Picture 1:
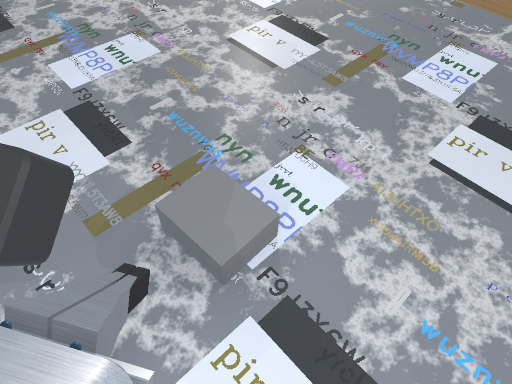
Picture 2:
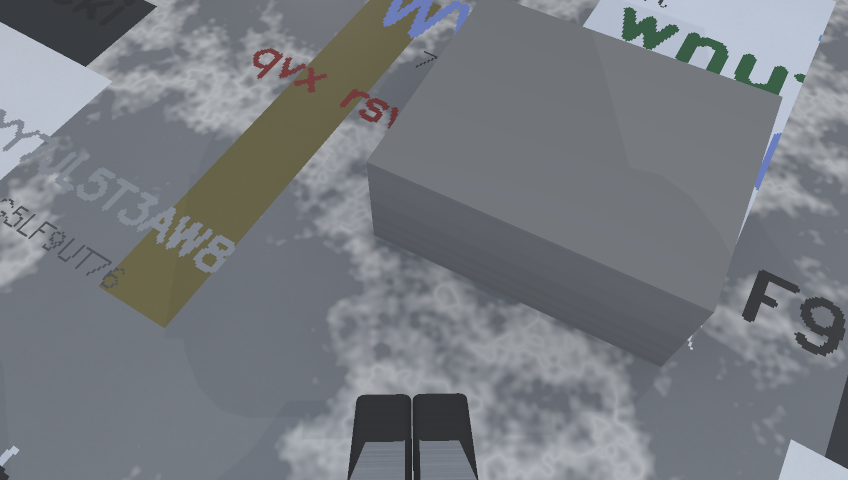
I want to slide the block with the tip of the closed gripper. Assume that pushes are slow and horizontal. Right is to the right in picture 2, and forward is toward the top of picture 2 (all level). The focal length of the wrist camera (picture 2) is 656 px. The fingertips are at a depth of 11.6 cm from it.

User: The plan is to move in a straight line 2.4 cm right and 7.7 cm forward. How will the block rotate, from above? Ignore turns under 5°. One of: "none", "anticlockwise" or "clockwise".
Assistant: clockwise
